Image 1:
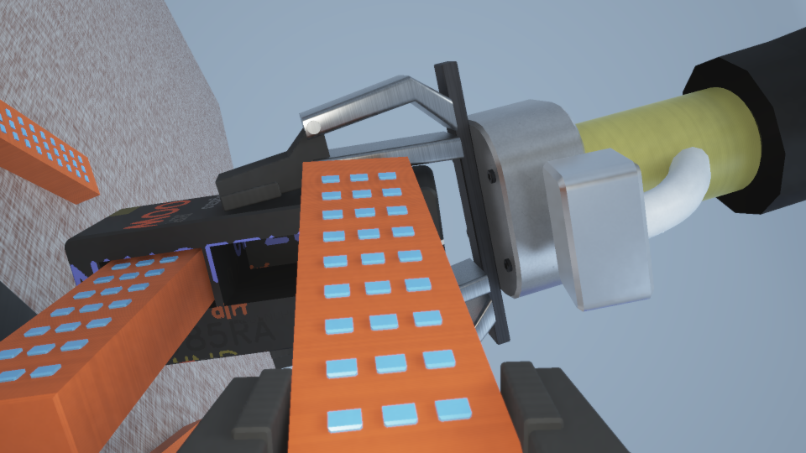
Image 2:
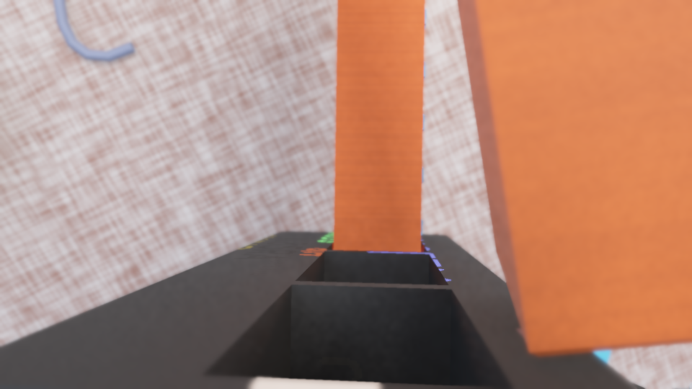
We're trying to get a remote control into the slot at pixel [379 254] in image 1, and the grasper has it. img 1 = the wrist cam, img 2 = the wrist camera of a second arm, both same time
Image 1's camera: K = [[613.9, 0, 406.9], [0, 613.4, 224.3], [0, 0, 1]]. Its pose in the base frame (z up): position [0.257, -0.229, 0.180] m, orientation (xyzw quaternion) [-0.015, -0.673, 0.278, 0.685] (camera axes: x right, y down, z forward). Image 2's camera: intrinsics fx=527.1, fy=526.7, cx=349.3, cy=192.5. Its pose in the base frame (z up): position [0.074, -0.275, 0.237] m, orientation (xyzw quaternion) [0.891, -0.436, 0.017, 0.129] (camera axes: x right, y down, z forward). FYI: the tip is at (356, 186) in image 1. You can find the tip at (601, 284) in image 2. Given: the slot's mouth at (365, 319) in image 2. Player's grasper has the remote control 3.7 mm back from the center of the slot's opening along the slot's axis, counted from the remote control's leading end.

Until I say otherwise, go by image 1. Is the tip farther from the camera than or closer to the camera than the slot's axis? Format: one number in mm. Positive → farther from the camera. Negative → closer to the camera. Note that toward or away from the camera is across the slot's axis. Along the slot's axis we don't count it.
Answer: -22.1

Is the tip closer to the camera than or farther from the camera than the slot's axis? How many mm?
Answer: Closer, 22.1 mm
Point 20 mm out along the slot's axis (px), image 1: (376, 275)

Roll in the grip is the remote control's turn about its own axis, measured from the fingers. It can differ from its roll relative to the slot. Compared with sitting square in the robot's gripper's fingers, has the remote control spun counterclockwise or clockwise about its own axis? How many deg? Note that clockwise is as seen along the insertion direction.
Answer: Clockwise, 1°
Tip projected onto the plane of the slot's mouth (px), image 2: (600, 319)
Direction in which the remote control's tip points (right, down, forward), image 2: [0.18, 0.98, 0.11]
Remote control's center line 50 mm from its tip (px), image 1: (369, 263)

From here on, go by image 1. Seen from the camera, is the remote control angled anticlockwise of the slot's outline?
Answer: No

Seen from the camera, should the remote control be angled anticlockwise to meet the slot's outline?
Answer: Yes

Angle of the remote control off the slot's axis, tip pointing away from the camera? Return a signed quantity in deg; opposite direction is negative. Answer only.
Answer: -8
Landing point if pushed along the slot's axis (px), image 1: (357, 183)
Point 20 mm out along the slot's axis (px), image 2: (368, 126)
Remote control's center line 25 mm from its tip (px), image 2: (569, 48)

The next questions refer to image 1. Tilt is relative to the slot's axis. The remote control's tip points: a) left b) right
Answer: a

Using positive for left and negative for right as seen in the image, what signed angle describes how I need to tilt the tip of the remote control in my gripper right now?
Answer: -10°
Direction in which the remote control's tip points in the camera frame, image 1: [-0.13, -0.44, 0.89]

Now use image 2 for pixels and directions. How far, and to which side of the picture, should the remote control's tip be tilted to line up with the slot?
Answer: 9° to the left
